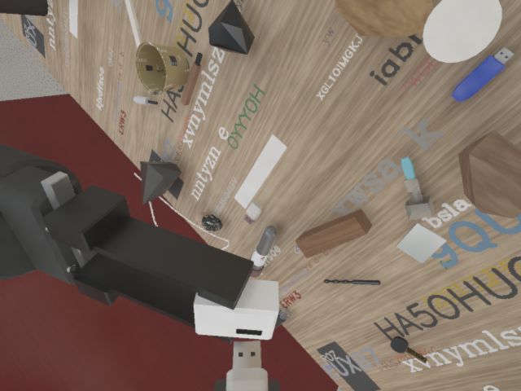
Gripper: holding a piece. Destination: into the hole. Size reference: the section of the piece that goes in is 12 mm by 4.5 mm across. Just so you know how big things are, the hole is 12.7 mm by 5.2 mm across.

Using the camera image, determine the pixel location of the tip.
(247, 343)
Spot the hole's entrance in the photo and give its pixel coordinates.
(249, 332)
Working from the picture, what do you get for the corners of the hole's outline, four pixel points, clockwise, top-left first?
(236, 328), (262, 330), (261, 335), (235, 333)
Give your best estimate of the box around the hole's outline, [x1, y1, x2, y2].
[235, 328, 262, 335]
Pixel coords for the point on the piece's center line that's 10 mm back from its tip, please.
(247, 367)
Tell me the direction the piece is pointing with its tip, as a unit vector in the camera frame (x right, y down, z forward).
[-0.04, -0.57, 0.82]
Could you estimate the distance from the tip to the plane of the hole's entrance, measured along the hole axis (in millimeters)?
8 mm
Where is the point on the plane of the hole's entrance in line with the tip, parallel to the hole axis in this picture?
(248, 327)
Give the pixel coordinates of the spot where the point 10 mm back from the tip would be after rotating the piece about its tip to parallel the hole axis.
(245, 368)
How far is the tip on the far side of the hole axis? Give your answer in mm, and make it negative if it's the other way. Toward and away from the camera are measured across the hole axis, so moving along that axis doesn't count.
-5
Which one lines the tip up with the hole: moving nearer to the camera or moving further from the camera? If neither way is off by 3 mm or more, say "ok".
further
